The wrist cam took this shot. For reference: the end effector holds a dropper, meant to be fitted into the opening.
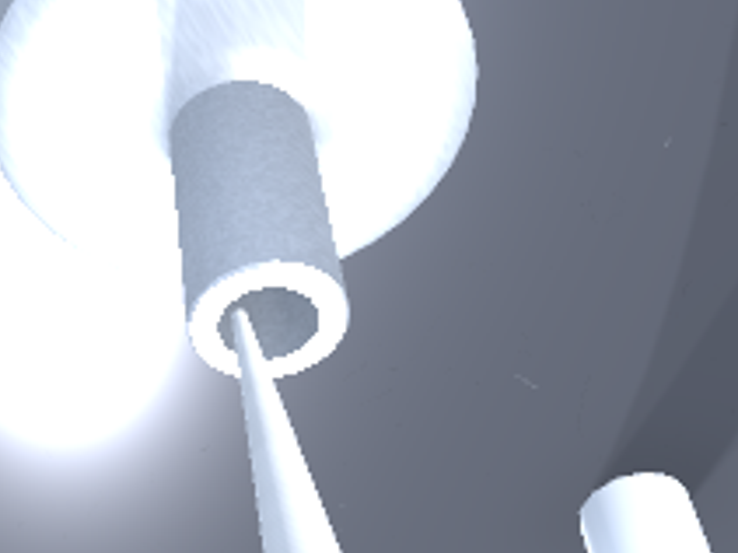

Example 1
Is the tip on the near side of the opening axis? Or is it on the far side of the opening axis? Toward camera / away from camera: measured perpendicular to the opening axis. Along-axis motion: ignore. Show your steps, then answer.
Tip at (238, 314), opening at (269, 324)
Gap along the axis ≈ 13.0 mm
Pushed straight in, it lands at (226, 221)
Its miss has a component of 107.4 px to the near side
Scale that way ≈ 7.08 px/mm
Offset = 107.4 / 7.08 = 15.2 mm
=> Near side
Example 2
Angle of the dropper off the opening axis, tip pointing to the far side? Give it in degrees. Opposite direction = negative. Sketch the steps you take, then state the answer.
If it were straight, the dropper would be seen about 45° from end-on
It's seen about 51° from end-on
Its back end leans 51 - 45 = 6° to the far side, so its tip points to the near side
=> -6
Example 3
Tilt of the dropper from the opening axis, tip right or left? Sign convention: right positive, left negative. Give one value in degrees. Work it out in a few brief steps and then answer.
Tip at (238, 314)
20 mm back along its center line: (285, 494)
If it were straight, that would be at (261, 485)
The difference has a component of 22.8 px right
At about 12.1 px/mm, that's 22.8 / 12.1 = 1.9 mm
Its back end leans asin(1.9 / 20) = 5° that way, so its tip points left
=> -5
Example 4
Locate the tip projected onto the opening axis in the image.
(283, 417)
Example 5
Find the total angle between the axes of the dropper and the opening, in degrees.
8
